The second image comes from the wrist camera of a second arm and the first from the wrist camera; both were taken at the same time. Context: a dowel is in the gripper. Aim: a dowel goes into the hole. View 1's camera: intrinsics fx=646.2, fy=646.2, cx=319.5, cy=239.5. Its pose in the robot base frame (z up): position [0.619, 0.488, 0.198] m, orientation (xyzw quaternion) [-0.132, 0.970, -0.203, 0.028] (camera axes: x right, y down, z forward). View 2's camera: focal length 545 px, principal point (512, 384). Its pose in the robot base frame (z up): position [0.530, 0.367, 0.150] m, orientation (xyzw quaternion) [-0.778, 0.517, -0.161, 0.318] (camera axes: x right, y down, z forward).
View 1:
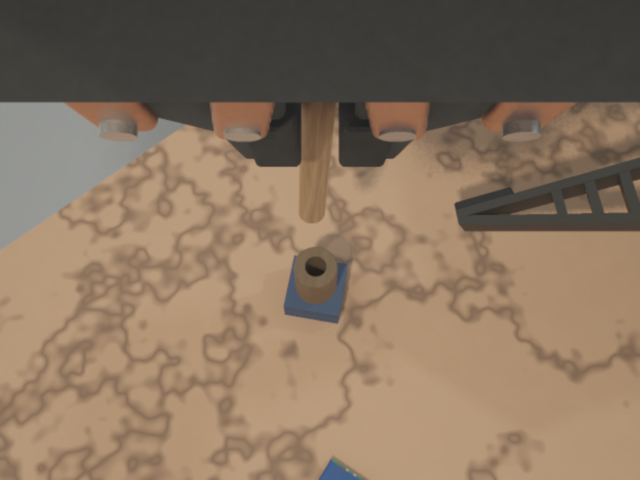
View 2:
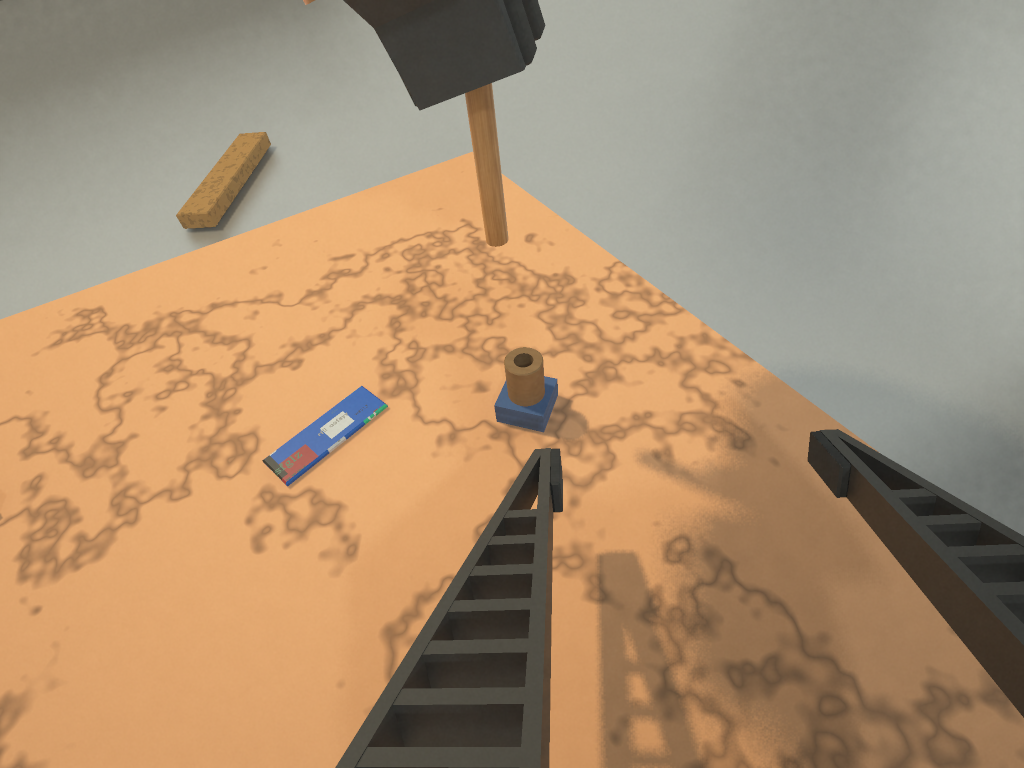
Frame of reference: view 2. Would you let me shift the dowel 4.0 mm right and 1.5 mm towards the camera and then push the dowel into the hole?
Not yet. Swing the dowel's back end 2° away from the camera, pivoting on its leading end. Then make that move, and slide it straight in.
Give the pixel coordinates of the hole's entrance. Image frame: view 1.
(315, 266)
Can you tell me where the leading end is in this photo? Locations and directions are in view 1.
(311, 211)
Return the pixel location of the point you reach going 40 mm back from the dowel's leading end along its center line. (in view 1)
(318, 105)
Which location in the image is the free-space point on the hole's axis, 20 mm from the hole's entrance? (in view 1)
(315, 238)
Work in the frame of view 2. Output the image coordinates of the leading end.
(497, 239)
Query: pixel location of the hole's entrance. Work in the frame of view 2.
(523, 360)
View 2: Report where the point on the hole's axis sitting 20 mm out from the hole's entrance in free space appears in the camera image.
(519, 312)
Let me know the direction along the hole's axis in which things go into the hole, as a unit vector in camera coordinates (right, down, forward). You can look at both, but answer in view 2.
[0.08, 0.66, 0.75]
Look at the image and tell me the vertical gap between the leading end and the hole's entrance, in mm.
44.4 mm
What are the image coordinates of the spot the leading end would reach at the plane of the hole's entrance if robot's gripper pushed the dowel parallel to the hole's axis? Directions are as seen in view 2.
(510, 358)
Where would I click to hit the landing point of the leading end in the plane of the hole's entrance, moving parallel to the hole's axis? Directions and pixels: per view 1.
(313, 280)
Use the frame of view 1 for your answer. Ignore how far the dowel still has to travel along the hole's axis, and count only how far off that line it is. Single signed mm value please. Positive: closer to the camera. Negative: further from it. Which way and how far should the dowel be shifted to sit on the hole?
-4.2
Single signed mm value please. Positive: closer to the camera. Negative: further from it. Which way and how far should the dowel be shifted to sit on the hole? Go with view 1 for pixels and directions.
-4.2
